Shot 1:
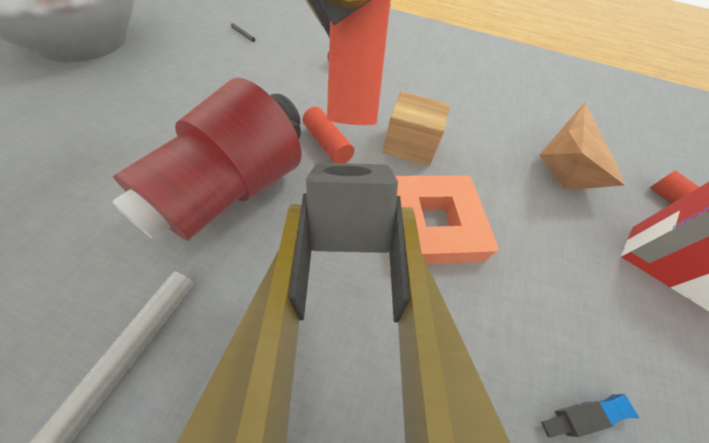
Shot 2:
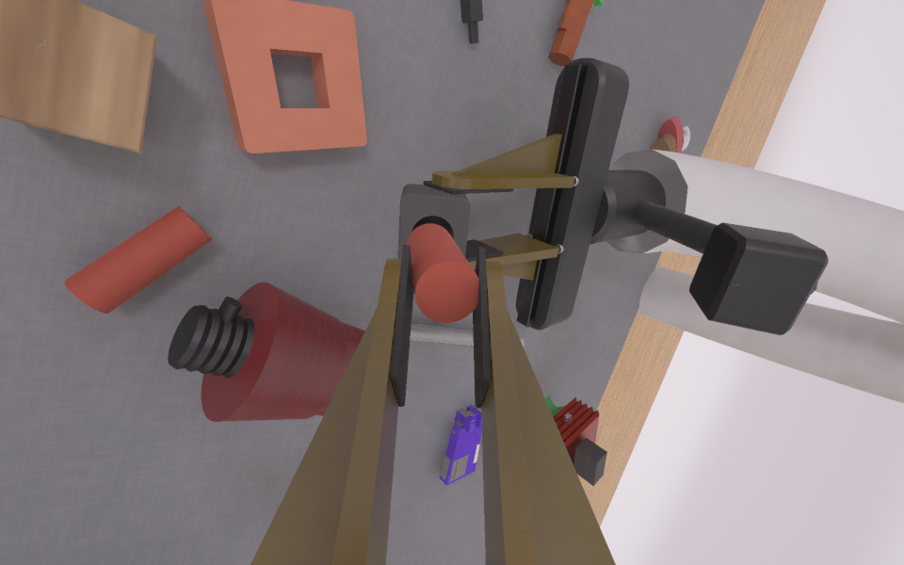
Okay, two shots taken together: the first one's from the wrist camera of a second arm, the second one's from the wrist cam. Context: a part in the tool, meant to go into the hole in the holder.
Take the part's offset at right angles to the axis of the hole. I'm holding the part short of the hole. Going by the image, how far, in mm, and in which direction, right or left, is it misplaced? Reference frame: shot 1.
1 mm, right

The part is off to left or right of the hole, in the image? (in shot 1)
Right

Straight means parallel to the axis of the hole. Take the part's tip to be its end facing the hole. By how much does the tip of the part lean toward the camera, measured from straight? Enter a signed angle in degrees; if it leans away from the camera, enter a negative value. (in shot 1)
-4.4°

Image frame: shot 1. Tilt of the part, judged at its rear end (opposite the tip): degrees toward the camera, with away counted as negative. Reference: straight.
4.4°

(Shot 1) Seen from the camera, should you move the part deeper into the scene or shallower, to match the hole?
Shallower

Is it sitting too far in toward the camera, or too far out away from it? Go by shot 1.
Too far out away from it

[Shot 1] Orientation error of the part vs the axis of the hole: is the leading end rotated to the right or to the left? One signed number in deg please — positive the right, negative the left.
-3.1

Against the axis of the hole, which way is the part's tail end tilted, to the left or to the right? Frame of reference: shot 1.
right
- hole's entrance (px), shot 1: x=347, y=170
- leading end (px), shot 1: x=351, y=121
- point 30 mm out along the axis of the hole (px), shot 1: x=349, y=63
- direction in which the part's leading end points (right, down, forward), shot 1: [-0.08, 0.89, 0.44]
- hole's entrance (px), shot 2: x=432, y=236
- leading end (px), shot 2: x=429, y=246
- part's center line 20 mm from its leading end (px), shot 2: x=437, y=265
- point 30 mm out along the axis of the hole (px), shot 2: x=436, y=266
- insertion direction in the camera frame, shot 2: [-0.08, -0.40, 0.91]
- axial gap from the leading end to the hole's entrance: 15 mm
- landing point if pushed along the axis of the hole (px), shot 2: x=428, y=233
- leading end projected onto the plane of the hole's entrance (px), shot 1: x=350, y=169
